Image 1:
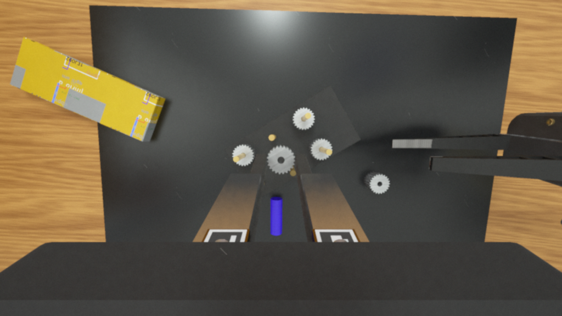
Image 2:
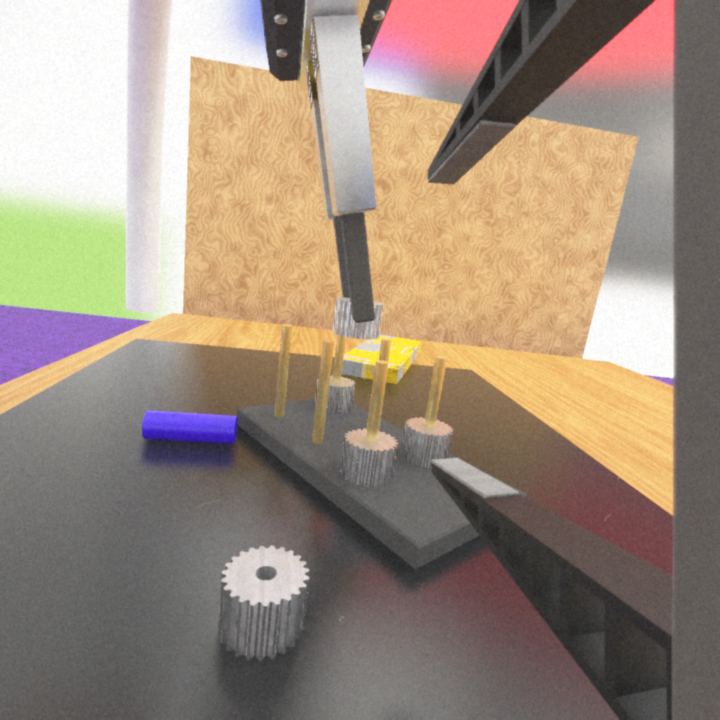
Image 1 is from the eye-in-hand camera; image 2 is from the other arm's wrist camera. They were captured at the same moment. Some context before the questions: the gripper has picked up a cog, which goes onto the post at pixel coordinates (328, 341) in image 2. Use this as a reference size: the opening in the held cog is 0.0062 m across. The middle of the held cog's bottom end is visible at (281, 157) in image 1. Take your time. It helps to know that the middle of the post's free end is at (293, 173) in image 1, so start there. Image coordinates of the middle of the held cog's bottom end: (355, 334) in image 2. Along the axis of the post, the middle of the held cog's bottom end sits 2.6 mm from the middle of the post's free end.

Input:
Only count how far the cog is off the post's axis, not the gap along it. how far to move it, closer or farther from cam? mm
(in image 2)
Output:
closer, 13.9 mm
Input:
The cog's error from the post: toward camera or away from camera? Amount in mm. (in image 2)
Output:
Away from camera, 13.9 mm.
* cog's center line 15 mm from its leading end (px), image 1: (281, 159)
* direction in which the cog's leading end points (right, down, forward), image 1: [0.00, -0.11, 0.99]
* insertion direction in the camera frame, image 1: [0.00, -0.11, 0.99]
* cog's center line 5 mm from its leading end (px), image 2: (357, 325)
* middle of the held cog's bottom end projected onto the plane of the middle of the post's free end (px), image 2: (355, 339)
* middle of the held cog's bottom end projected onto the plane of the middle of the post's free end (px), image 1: (281, 157)
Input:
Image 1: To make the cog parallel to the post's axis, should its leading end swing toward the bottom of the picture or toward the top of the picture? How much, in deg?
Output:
0 degrees
